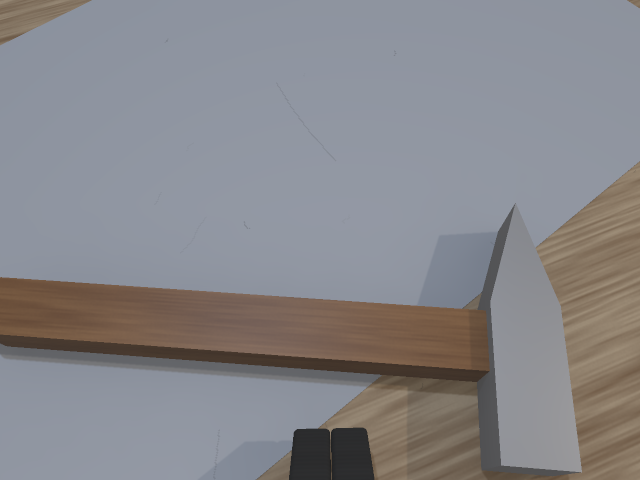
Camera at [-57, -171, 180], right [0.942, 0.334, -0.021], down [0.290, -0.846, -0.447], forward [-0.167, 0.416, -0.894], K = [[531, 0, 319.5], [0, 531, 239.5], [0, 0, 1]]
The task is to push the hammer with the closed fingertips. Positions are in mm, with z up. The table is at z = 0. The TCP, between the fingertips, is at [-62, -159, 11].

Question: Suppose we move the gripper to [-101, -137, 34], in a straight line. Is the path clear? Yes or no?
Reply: Yes

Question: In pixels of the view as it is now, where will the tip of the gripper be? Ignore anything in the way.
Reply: [226, 322]

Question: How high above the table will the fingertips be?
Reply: 34 mm

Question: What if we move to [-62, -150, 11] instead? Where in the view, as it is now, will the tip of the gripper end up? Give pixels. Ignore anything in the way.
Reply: [340, 427]

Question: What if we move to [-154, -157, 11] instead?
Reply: [64, 349]
